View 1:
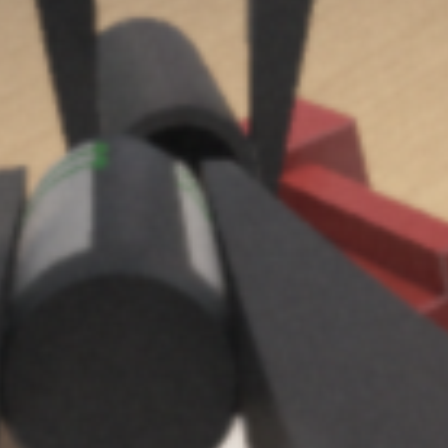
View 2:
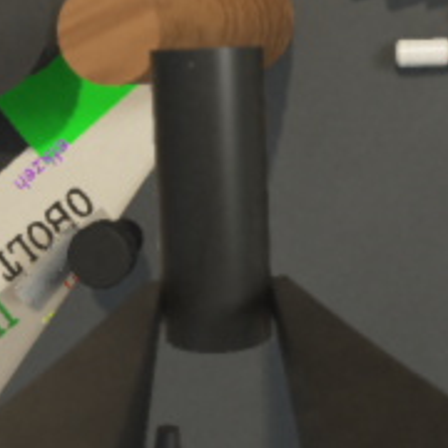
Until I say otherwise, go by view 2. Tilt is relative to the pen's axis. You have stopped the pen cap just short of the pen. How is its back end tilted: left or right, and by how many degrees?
Left, 4°

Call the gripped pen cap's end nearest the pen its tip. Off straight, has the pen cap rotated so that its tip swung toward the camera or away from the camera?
Away from the camera

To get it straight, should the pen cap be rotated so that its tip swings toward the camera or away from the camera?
Toward the camera

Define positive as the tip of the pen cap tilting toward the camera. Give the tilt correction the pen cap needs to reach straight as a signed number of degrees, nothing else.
3

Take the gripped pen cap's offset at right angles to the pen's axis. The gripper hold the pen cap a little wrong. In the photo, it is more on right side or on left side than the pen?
Right side

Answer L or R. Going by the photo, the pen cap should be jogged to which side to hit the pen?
L

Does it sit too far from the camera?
Yes.

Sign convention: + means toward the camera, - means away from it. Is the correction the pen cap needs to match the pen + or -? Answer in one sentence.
The correction is +.

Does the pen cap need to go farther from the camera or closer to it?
Closer to the camera, by 5.2 mm.
